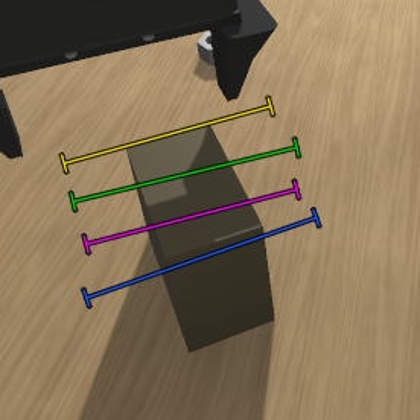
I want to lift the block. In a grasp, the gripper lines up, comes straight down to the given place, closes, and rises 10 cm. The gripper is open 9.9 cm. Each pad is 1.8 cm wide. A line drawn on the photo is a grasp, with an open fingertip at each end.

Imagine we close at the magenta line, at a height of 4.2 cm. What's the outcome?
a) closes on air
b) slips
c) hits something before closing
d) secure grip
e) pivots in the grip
d
